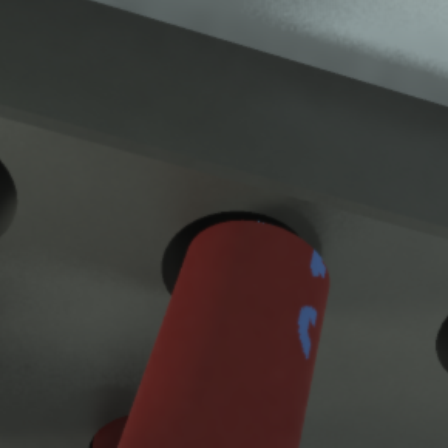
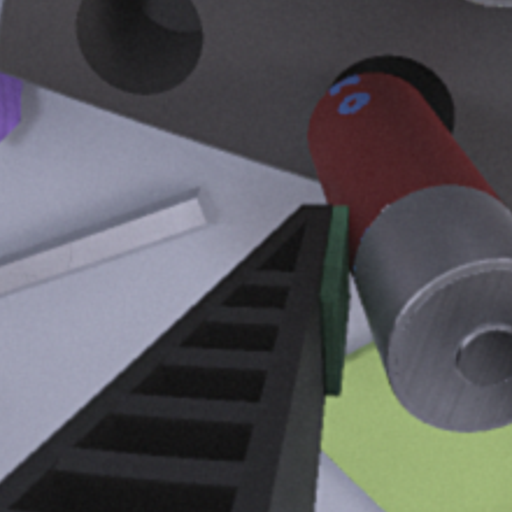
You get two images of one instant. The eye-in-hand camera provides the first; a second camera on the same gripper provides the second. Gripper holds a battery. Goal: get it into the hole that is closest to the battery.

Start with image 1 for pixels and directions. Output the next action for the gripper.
Swing the battery's rear end 12° right and 6° toward the camera, pivoting on its tip. Move the battery 3.0 mm left and 1.9 mm away from the camera. Then slide it straight in.
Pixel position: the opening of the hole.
[237, 270]
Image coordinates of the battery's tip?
[257, 271]
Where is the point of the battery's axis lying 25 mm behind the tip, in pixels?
[216, 422]
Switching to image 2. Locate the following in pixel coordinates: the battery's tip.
[370, 133]
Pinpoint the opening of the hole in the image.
[388, 117]
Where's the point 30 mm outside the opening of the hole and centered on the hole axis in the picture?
[383, 204]
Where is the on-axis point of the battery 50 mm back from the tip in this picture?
[441, 266]
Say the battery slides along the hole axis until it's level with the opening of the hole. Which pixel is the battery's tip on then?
[370, 127]
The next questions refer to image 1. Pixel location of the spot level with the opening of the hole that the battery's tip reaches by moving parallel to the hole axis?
[257, 260]
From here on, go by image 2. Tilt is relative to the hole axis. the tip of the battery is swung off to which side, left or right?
left
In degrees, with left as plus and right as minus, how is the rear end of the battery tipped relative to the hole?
-12°
